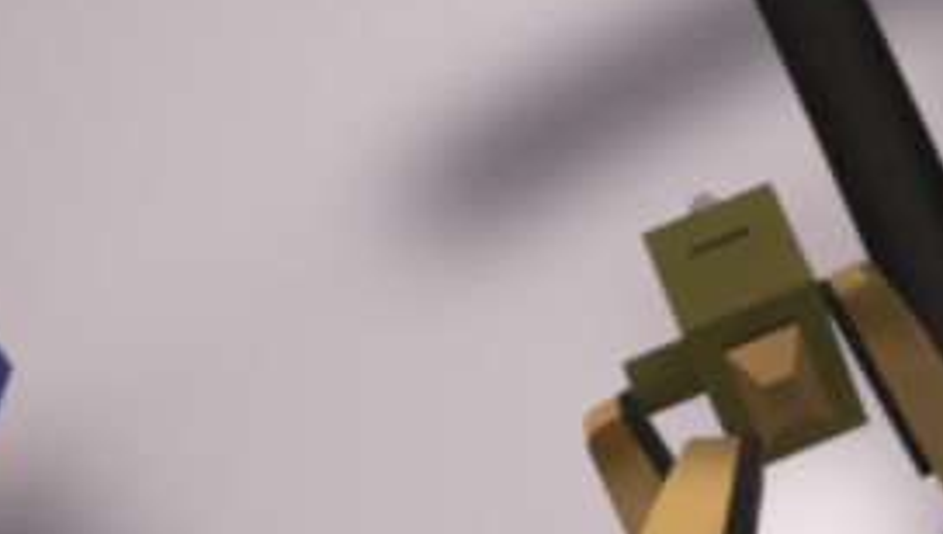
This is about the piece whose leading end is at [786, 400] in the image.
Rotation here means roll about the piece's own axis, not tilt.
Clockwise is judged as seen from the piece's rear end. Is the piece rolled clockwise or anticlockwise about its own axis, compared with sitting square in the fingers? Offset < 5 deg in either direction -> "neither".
Anticlockwise
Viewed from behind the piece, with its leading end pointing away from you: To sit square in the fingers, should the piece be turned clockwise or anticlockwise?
Clockwise
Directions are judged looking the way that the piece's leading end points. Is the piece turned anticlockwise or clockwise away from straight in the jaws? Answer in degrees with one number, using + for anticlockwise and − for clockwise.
7.5
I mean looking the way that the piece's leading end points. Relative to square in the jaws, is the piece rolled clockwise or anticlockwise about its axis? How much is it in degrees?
7.5 deg anticlockwise
